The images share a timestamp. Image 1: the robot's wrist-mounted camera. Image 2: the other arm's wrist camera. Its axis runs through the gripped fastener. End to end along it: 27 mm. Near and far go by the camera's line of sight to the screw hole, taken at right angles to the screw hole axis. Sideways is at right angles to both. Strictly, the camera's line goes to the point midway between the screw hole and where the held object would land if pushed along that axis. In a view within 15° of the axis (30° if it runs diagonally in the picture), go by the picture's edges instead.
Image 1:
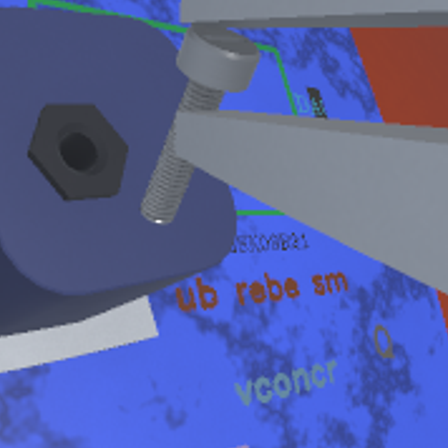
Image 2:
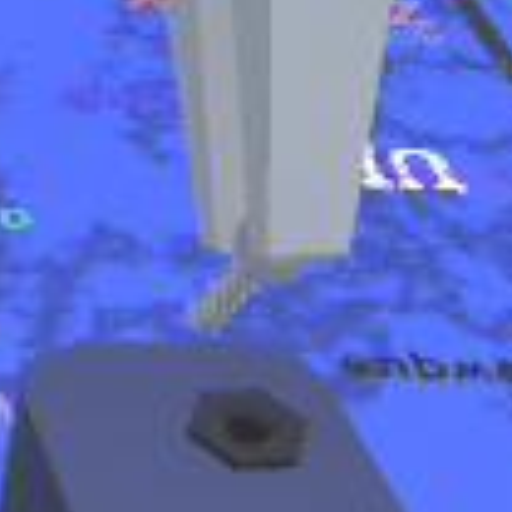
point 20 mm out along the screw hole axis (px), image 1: (156, 86)
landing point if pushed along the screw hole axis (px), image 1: (126, 231)
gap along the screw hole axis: 8 mm
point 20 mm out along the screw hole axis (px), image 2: (284, 300)
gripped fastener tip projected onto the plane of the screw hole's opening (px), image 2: (191, 363)
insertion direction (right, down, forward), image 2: [-0.10, 0.77, 0.62]
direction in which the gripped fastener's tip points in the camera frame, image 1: [-0.30, 0.87, 0.39]
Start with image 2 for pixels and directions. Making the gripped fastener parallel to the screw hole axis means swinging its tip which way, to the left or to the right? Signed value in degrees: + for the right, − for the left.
15
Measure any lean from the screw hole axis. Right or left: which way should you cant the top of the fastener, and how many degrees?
Left, 15 degrees
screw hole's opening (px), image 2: (248, 424)
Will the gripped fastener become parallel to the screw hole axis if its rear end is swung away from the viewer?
yes
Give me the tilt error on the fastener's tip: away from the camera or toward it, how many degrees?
Away from the camera, 28°
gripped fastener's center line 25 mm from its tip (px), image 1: (219, 53)
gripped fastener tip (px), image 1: (156, 213)
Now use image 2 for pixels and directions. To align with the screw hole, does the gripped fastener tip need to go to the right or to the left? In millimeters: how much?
right, 10 mm
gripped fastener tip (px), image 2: (203, 316)
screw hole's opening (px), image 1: (82, 148)
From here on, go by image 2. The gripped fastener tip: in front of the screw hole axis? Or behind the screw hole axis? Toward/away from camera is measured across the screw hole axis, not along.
behind
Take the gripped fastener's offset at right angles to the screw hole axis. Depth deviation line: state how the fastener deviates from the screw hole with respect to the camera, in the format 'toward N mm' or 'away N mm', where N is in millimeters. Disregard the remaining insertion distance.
away 10 mm
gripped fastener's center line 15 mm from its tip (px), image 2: (246, 271)
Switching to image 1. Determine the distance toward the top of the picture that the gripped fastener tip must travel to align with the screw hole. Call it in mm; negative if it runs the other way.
14
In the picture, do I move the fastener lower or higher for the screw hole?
Move it higher in the picture.
